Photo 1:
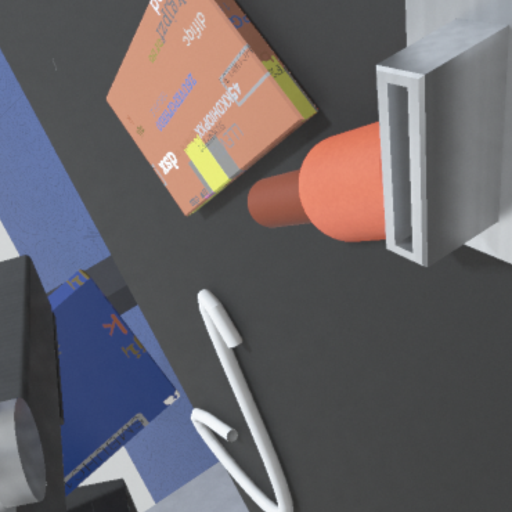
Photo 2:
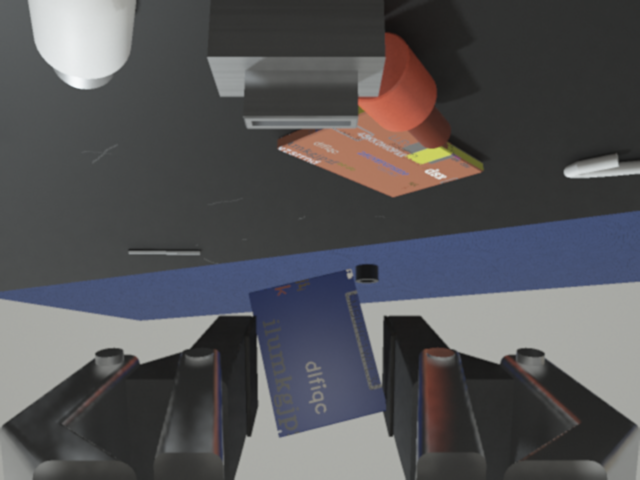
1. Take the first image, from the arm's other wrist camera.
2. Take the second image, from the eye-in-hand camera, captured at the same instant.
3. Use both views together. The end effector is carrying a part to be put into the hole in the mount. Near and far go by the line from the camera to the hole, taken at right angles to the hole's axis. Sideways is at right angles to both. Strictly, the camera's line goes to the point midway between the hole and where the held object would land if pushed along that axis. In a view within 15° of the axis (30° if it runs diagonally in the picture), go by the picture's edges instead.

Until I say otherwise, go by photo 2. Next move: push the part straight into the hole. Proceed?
Not yet. Tilt the part's rear end 14° left, pivoting on its leading end. Then guide it straight in.
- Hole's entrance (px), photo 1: x=400, y=173
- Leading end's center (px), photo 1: x=134, y=336
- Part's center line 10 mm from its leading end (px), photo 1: x=69, y=393
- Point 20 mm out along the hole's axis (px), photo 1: x=272, y=252
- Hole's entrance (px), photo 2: x=301, y=123
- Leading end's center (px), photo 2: x=300, y=281
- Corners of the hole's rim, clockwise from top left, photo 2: x=251, y=120, x=351, y=120, x=350, y=125, x=252, y=125
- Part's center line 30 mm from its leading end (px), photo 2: x=331, y=414
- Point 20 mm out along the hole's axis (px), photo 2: x=300, y=199
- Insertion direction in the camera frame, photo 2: [0.00, -0.96, 0.26]
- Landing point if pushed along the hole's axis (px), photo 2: x=301, y=123
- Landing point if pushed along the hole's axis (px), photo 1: x=399, y=173
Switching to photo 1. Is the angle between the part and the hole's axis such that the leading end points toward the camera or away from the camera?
Toward
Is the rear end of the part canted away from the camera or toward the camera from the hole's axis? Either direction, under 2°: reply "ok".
Away
